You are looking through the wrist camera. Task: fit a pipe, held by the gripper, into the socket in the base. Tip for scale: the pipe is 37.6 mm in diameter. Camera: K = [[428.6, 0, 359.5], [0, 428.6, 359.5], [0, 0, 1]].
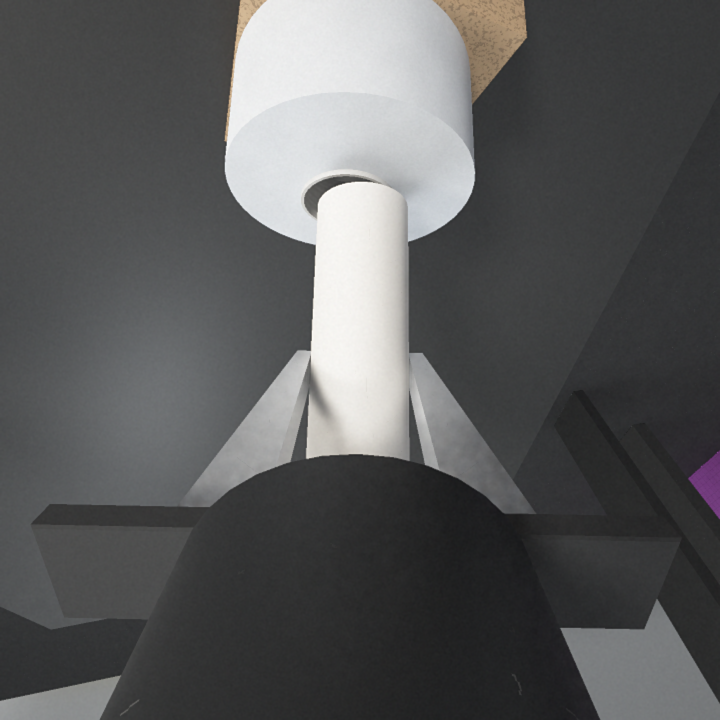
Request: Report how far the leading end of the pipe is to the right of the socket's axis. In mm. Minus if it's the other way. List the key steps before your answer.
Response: Tip at (362, 210), socket at (348, 204)
Gap along the axis ≈ 7.1 mm
Pushed straight in, it lands at (363, 195)
Its miss has a component of 14.8 px to the right
Scale that way ≈ 2.32 px/mm
Offset = 14.8 / 2.32 = 6.4 mm
So: 6.4
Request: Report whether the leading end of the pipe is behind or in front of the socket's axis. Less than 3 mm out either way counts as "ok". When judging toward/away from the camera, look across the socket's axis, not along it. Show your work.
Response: Tip at (362, 210), socket at (348, 204)
Gap along the axis ≈ 7.1 mm
Pushed straight in, it lands at (363, 195)
Its miss has a component of 9.8 px toward the viewer
Scale that way ≈ 1.36 px/mm
Offset = 9.8 / 1.36 = 7.2 mm
So: In front
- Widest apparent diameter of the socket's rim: 89 px
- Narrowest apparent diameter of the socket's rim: 51 px
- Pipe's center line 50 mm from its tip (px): (360, 324)
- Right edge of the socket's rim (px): (392, 205)
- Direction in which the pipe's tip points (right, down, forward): [0.02, -0.97, 0.22]
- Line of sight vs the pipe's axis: 58°
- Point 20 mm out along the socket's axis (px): (346, 246)
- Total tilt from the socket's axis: 0°
